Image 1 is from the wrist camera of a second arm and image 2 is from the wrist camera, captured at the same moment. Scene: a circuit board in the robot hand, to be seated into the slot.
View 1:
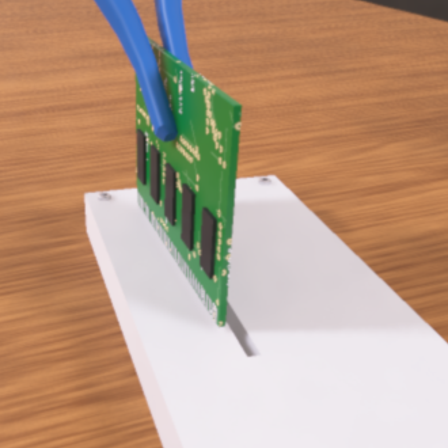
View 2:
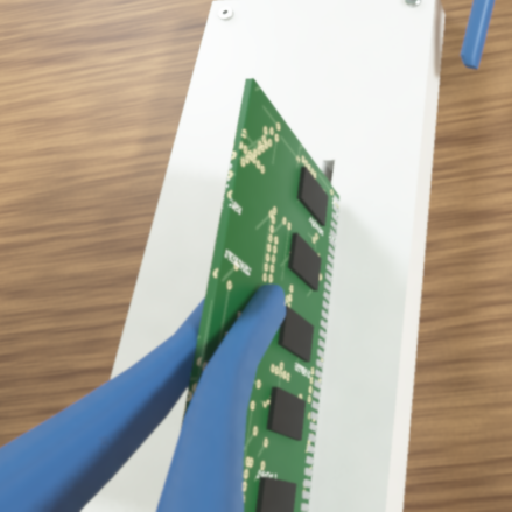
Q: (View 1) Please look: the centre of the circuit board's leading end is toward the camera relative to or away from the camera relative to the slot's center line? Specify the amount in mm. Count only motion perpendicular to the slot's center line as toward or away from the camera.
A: Away, 7.5 mm

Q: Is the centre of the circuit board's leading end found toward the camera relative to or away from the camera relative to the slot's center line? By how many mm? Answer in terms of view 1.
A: Away, 7.5 mm

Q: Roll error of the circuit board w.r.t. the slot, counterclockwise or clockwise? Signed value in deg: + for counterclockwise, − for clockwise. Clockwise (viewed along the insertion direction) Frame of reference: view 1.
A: +3

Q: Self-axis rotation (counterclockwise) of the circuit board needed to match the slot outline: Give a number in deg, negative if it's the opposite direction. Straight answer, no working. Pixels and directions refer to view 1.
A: -3

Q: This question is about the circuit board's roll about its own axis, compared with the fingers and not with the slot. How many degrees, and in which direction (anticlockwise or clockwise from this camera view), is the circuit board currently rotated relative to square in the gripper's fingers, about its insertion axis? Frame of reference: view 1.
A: 2°, clockwise
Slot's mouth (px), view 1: x=204, y=273
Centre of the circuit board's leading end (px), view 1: x=174, y=255
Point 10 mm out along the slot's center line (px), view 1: x=206, y=238
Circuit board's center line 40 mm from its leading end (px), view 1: x=177, y=98
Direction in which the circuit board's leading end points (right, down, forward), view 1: [0.01, 0.81, 0.58]
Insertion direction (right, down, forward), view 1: [0.01, 0.81, 0.58]
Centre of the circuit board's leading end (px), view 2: x=320, y=356
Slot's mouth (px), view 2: x=304, y=311
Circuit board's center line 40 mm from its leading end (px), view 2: x=236, y=297
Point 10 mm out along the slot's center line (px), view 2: x=287, y=297
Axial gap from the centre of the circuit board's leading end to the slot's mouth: 1.2 mm
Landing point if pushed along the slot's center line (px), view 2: x=322, y=357
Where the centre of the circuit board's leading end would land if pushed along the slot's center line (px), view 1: x=174, y=259

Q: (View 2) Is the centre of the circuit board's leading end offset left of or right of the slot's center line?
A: Right

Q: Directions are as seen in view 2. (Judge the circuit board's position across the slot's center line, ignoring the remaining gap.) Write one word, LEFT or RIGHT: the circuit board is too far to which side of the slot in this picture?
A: RIGHT
